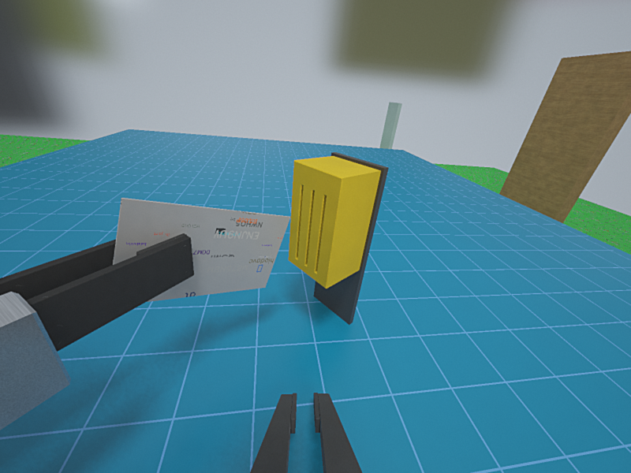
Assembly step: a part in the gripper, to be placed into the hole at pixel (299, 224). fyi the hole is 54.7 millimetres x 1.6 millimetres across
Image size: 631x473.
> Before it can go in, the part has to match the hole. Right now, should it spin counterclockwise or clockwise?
counterclockwise
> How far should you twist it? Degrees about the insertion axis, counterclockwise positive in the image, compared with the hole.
+4
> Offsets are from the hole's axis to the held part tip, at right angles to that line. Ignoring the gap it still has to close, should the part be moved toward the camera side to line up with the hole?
Yes
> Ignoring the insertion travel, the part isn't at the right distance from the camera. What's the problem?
It's too far from the camera.
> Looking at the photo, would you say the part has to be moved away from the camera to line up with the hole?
No
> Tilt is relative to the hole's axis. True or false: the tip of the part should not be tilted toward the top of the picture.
False
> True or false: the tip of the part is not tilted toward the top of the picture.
True
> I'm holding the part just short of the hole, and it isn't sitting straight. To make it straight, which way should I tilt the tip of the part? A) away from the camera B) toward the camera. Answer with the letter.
B
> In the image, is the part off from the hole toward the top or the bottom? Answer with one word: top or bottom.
bottom
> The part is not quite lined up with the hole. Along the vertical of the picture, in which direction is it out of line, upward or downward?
Downward
